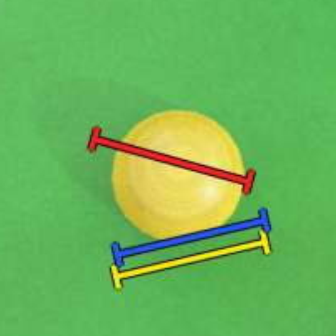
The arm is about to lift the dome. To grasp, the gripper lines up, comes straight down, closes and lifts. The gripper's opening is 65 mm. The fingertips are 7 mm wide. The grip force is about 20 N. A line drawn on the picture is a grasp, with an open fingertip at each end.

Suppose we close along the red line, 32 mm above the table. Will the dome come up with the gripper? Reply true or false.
false
